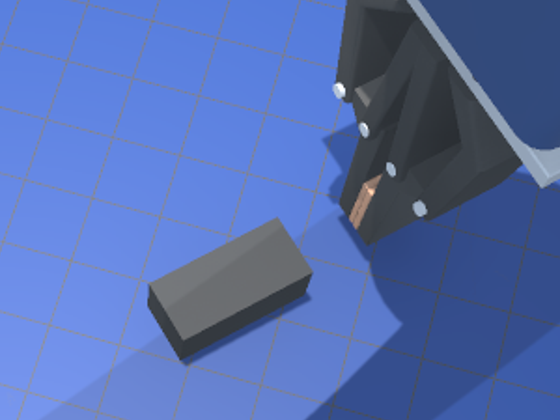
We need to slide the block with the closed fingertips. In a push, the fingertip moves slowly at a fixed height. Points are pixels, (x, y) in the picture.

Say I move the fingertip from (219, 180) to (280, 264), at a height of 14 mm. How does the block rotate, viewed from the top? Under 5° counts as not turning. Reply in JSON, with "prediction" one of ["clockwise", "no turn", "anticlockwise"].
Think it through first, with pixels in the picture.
In the picture, it goes mostly down.
The center of mass is at (228, 289). Projected to the push's height, it's at (229, 284).
The push's line passes right of the center of mass.
Pushing down, right of the center of mass, turns it clockwise.
Answer: {"prediction": "clockwise"}
